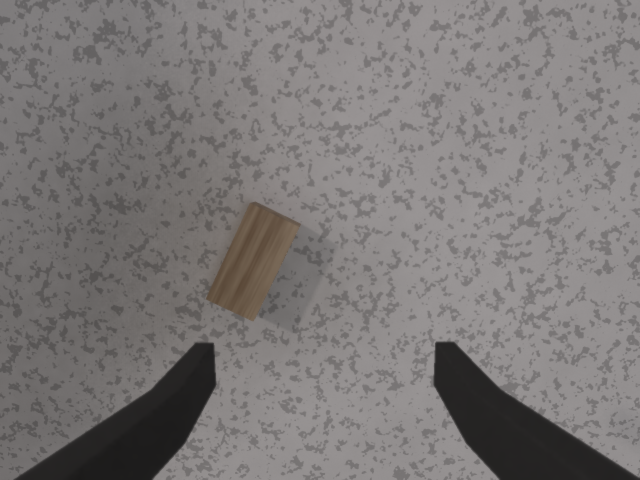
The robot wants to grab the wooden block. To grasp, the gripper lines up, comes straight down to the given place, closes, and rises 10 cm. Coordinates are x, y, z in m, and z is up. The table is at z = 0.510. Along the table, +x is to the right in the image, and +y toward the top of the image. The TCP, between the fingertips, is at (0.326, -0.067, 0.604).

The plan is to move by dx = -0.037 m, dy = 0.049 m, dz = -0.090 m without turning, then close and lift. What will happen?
It slips out as the fingers close.

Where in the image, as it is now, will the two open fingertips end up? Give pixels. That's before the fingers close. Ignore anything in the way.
(193, 205) and (325, 204)
